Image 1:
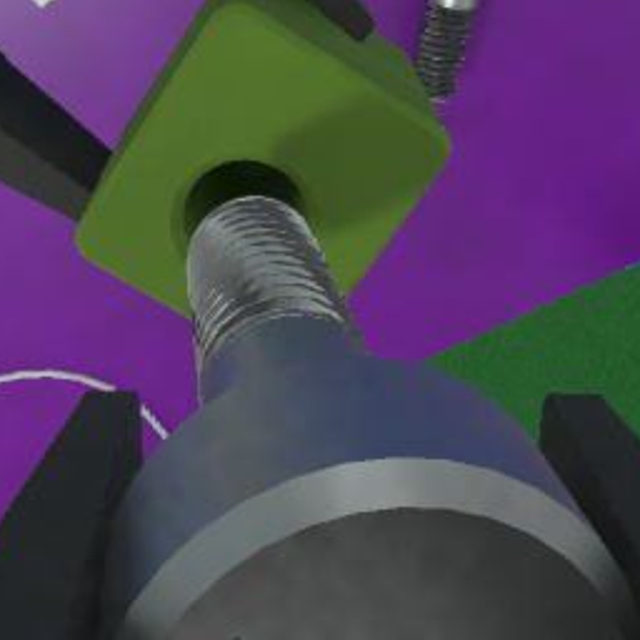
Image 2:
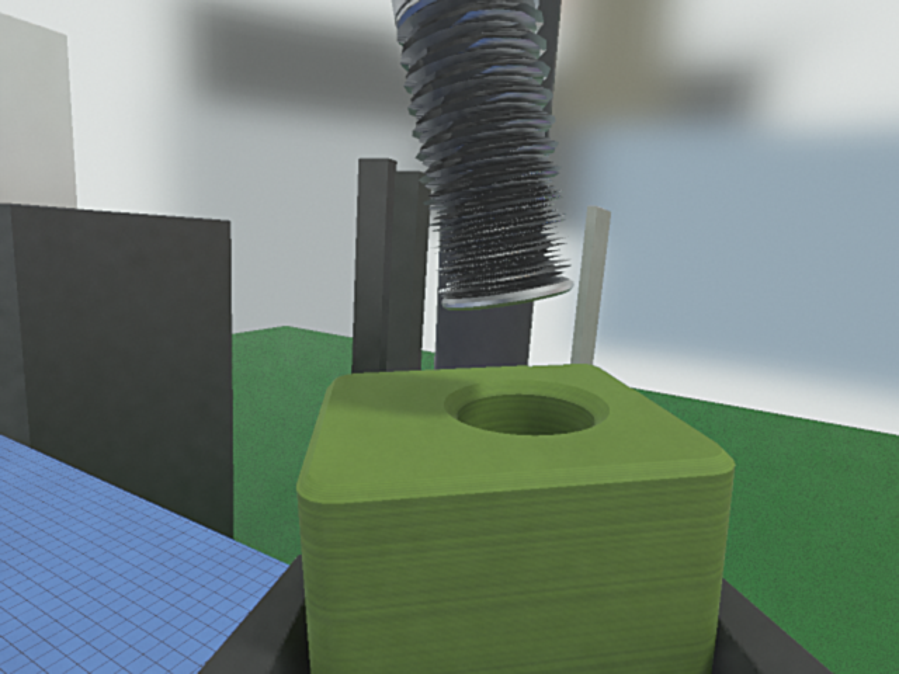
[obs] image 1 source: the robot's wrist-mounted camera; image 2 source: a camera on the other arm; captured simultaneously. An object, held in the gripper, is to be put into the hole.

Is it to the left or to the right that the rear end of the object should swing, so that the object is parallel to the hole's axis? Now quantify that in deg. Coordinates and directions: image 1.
7° left
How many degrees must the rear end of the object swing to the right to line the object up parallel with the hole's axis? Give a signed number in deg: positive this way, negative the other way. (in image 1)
-7
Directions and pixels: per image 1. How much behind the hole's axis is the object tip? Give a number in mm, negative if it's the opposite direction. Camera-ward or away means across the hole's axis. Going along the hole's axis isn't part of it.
-2.5
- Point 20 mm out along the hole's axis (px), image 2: [527, 272]
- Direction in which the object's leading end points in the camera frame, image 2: [0.16, 0.97, 0.16]
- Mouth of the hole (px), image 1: [244, 223]
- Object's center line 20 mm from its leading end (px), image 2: [487, 157]
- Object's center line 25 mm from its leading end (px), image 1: [273, 337]
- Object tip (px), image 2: [507, 298]
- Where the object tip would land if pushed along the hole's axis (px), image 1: [254, 210]
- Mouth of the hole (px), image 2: [525, 403]
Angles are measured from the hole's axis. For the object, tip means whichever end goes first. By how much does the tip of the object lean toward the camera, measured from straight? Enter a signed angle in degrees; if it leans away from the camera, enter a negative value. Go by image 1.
-5°
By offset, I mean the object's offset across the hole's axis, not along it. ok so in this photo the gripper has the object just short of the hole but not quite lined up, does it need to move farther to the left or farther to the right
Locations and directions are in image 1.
farther to the left
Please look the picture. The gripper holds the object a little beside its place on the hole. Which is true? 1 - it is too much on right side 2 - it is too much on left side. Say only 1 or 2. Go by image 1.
1
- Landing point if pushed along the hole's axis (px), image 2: [506, 404]
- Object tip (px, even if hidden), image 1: [252, 256]
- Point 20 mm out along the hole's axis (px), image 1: [239, 283]
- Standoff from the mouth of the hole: 16.2 mm
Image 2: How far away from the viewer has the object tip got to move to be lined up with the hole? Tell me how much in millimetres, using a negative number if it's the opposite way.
+0.6
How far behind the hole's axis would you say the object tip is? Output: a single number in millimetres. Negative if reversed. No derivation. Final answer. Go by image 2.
-0.6
